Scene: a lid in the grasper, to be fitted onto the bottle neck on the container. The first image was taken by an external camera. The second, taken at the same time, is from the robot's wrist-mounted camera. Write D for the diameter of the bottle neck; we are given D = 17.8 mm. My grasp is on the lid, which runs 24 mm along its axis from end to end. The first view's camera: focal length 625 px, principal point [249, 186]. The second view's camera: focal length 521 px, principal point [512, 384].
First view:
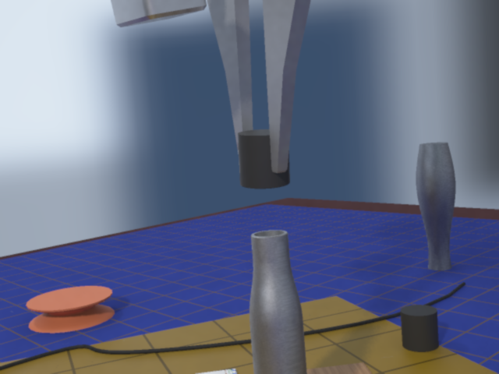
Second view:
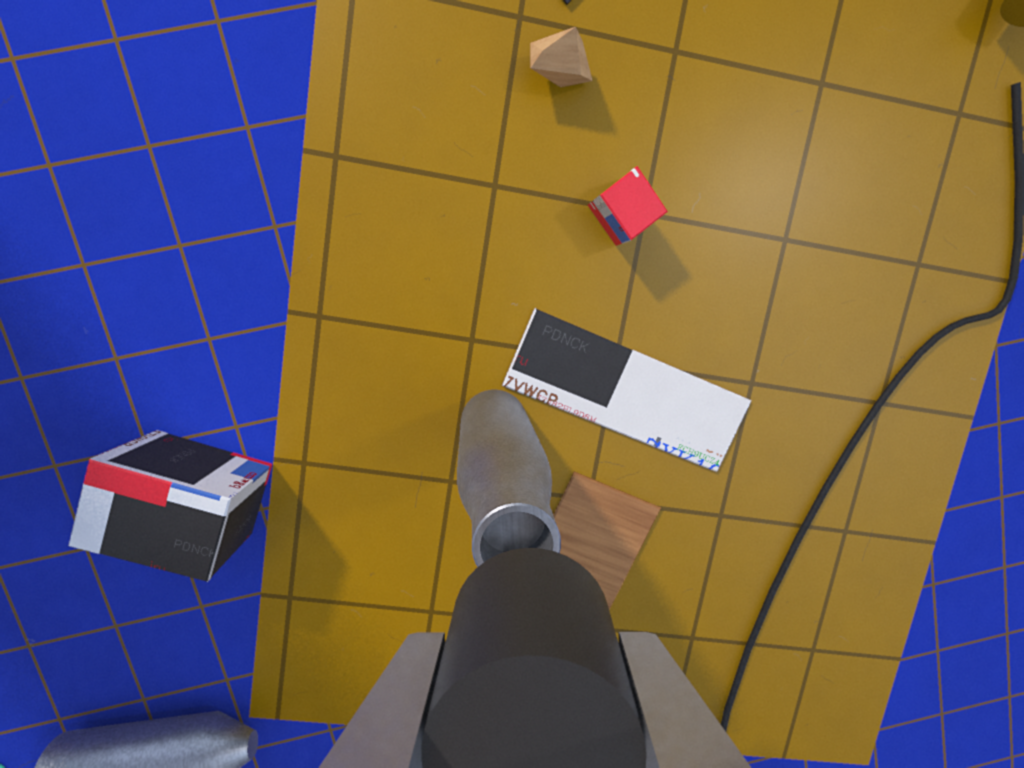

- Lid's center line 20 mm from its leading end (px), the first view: [263, 141]
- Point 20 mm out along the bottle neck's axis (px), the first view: [266, 192]
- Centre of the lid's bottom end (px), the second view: [531, 620]
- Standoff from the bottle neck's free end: 24.1 mm
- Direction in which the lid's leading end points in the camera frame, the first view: [0.05, 0.98, 0.21]
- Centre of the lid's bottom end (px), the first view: [265, 183]
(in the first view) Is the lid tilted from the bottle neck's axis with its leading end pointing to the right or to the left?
Left
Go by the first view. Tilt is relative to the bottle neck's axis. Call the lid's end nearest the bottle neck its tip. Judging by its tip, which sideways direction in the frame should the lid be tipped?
Right
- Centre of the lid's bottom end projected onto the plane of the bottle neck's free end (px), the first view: [269, 233]
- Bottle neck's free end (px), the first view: [269, 233]
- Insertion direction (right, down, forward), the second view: [-0.08, -0.16, 0.98]
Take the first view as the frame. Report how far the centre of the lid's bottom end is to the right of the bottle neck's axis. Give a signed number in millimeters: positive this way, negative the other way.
-0.1
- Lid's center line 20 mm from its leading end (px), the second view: [532, 724]
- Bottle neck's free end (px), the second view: [516, 546]
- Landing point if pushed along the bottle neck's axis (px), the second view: [517, 546]
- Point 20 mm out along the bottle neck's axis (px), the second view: [527, 605]
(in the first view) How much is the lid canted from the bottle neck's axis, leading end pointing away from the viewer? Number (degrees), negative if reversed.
+6
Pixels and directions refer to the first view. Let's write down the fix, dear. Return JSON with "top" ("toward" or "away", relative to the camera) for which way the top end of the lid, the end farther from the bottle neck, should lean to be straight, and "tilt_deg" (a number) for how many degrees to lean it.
{"top": "away", "tilt_deg": 6}
